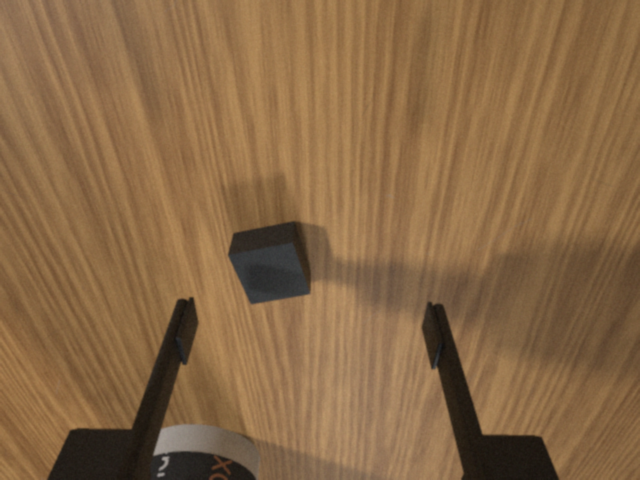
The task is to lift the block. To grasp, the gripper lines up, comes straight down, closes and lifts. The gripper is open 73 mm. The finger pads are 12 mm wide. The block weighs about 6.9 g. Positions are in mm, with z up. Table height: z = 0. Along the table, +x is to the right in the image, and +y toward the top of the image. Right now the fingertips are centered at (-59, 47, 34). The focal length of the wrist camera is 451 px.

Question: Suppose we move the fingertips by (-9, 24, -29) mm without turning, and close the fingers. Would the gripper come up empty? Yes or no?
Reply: Yes
